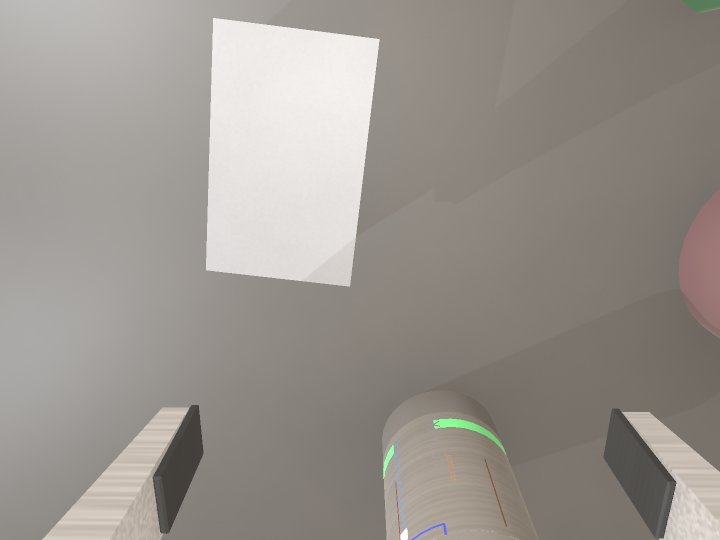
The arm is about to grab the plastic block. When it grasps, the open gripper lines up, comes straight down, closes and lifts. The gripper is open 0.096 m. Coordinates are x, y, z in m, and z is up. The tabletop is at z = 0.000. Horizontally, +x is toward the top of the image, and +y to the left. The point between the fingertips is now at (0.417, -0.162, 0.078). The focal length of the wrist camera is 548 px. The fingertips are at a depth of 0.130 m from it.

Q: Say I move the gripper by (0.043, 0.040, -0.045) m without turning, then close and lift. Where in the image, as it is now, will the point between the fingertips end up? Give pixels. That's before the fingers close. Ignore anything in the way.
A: (259, 212)

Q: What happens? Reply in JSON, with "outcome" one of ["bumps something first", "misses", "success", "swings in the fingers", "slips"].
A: {"outcome": "success"}
